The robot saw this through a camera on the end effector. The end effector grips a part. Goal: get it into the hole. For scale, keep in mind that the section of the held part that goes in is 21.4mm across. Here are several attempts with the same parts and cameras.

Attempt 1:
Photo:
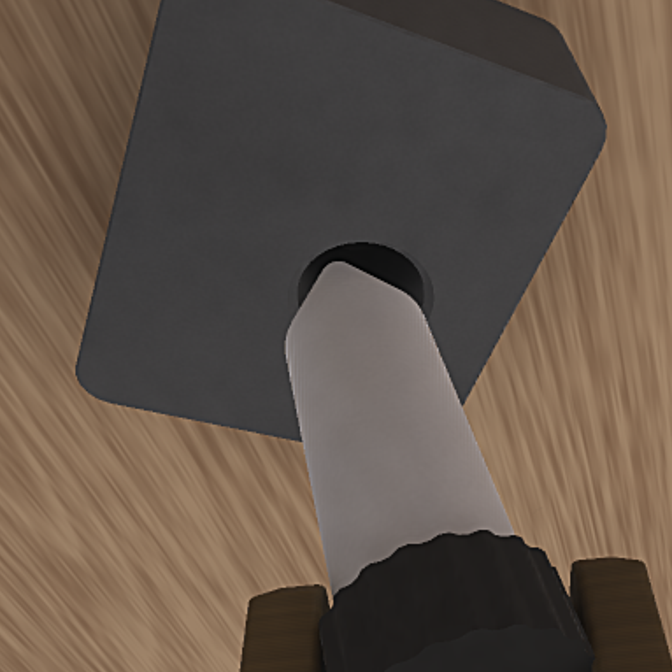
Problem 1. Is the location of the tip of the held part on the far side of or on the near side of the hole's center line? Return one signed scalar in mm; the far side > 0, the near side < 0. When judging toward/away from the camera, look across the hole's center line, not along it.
-18.1
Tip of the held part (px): (337, 275)
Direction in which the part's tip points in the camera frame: [-0.29, -0.55, 0.78]

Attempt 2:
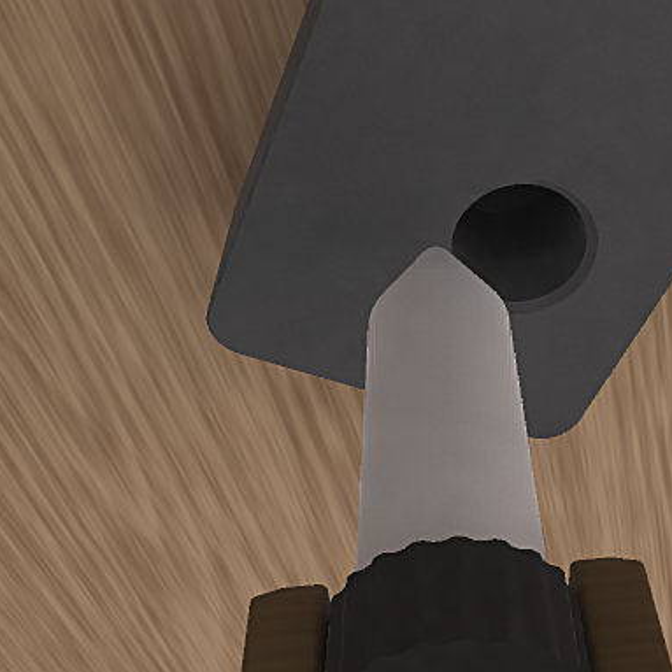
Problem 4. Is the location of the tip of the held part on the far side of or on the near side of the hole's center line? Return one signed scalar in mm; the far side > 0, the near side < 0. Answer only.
-5.6
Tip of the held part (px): (435, 260)
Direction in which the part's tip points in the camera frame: [-0.08, -0.59, 0.81]

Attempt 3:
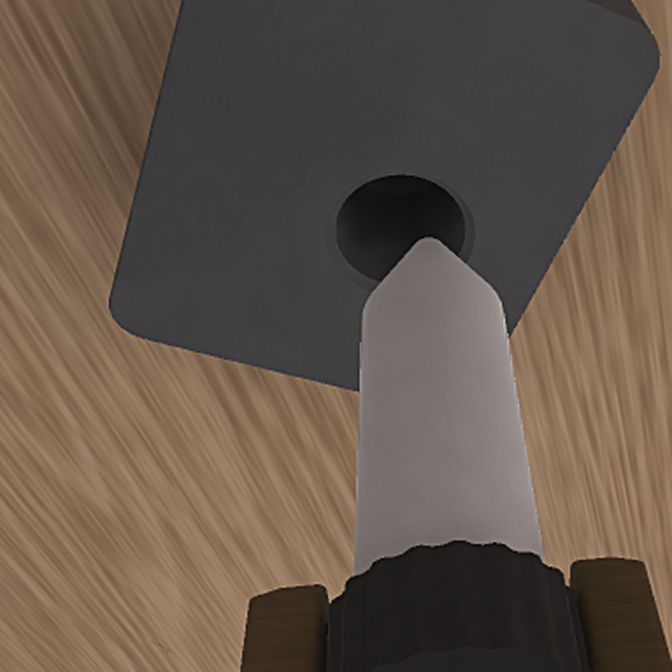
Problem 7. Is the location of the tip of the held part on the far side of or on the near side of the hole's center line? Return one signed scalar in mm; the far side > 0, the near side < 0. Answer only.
-9.0
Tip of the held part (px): (428, 251)
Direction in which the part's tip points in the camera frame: [-0.10, -0.61, 0.79]

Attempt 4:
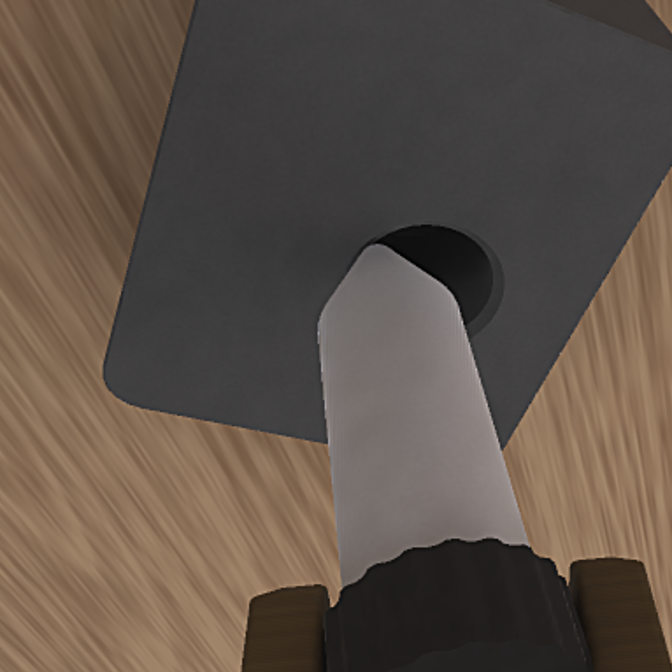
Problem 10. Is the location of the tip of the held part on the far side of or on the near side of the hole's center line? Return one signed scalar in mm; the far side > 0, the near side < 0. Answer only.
-8.1
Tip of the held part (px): (376, 257)
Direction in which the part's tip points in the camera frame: [-0.21, -0.59, 0.78]

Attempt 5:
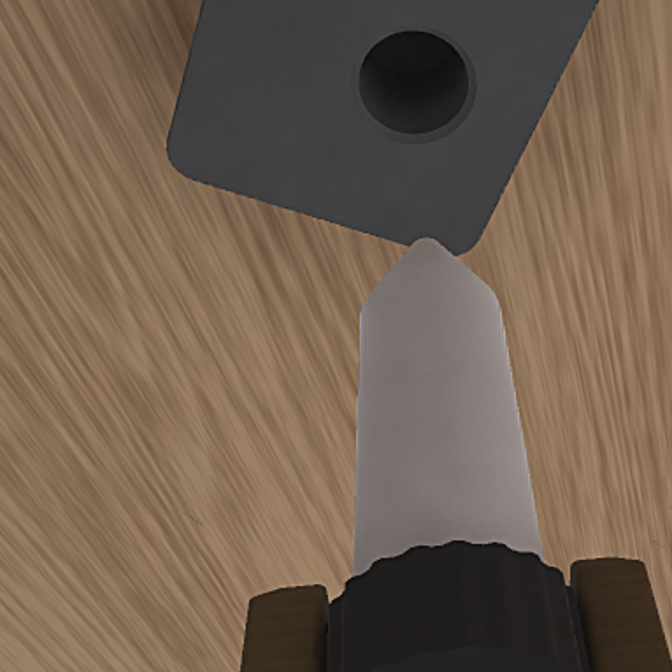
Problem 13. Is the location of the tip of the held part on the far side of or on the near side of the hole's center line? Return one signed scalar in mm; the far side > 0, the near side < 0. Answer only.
0.0
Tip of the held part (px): (426, 251)
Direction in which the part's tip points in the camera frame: [-0.10, -0.61, 0.79]

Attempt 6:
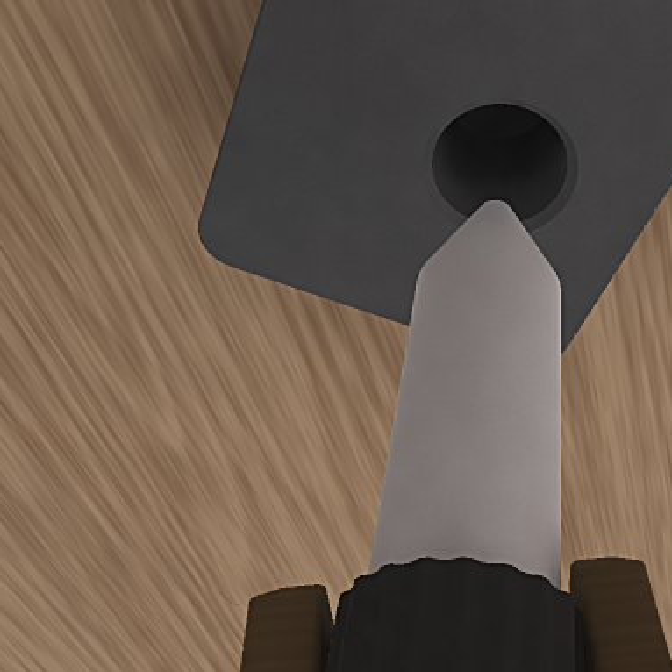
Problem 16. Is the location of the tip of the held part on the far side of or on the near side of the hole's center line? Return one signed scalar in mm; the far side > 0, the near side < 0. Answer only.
-2.7
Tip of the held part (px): (495, 213)
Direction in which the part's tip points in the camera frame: [0.05, -0.70, 0.72]
